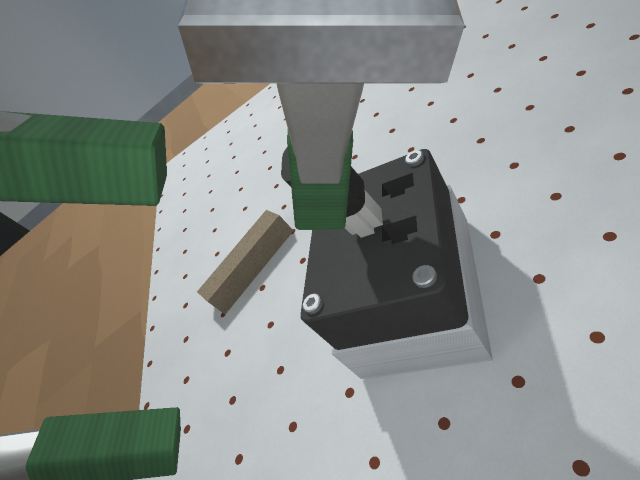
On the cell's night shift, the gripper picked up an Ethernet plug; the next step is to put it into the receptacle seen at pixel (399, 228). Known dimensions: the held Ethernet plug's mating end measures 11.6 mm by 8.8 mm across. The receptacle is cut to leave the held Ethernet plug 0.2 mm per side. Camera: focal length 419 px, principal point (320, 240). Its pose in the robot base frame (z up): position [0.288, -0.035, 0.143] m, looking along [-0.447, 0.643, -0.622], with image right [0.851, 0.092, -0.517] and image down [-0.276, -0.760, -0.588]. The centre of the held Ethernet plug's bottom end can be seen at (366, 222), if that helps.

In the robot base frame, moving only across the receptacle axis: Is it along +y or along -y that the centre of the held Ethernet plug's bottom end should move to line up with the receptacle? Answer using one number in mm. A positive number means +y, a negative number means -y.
-5

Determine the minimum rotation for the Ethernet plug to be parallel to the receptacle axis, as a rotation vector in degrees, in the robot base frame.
[-10, 1, 0]

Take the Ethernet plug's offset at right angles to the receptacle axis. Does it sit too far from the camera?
Yes.

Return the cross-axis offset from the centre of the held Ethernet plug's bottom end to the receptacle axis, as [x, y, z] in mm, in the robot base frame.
[10.5, -5.2, 0.0]

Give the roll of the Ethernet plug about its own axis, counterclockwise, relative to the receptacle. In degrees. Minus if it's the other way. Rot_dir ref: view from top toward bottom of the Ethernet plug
0

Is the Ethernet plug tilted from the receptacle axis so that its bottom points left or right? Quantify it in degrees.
Right, 5°

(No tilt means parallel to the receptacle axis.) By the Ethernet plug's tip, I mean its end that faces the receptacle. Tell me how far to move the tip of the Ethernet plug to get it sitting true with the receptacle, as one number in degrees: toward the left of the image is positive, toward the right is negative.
5°

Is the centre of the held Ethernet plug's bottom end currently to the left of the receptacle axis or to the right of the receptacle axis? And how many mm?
Left, 7 mm

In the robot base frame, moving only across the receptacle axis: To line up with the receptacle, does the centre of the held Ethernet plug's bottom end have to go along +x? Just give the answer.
Yes

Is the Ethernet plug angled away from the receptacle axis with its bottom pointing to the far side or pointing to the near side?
Far side

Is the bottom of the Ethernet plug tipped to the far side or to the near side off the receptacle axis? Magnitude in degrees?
Far side, 9°

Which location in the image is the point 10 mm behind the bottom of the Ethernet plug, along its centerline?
(352, 207)

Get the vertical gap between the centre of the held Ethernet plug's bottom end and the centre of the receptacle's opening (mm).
2 mm
